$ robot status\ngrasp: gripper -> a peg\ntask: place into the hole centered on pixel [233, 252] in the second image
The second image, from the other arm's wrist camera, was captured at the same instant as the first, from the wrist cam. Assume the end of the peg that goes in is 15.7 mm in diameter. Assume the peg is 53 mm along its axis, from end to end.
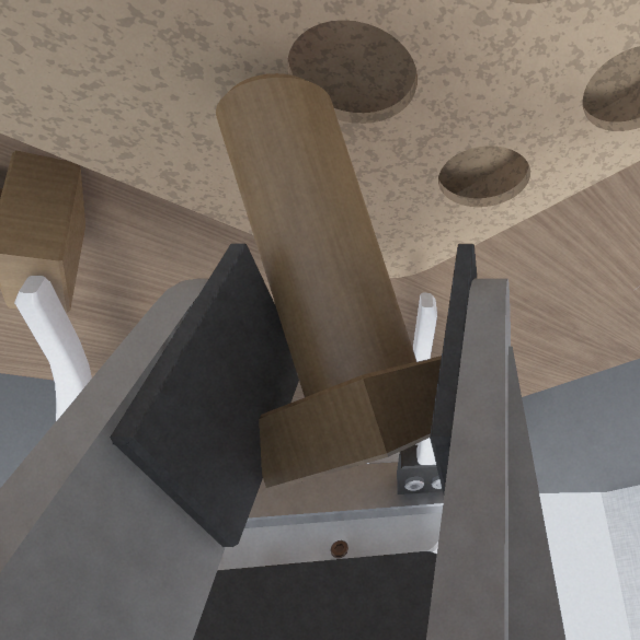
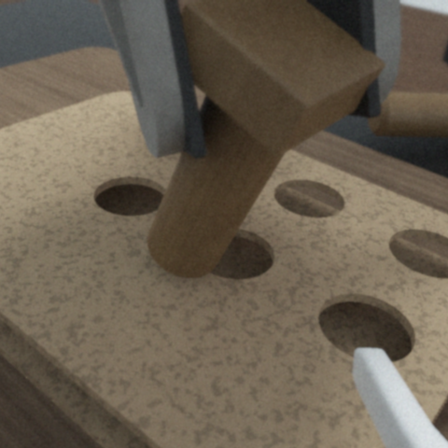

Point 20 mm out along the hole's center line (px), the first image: [360, 187]

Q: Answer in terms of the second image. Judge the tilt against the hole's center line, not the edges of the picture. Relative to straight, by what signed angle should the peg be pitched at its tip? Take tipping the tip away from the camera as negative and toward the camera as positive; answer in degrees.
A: +14°

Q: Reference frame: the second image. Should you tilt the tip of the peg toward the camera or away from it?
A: toward
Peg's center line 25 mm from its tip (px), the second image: [222, 170]
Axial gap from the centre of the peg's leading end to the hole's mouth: 2.3 mm
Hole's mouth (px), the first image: [354, 77]
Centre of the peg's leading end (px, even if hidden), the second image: [181, 251]
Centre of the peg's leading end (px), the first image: [272, 99]

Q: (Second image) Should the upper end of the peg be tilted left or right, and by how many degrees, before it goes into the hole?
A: Left, 16 degrees

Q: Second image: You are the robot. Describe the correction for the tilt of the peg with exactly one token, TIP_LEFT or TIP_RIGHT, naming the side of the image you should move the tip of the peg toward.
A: TIP_RIGHT
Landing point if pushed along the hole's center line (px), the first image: [273, 87]
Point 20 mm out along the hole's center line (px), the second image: [243, 172]

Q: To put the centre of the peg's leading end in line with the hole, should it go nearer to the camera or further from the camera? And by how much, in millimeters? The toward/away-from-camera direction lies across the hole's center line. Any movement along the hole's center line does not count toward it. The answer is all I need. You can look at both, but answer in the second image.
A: 4.4 mm further
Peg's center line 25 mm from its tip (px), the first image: [324, 261]
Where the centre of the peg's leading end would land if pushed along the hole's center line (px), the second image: [180, 259]
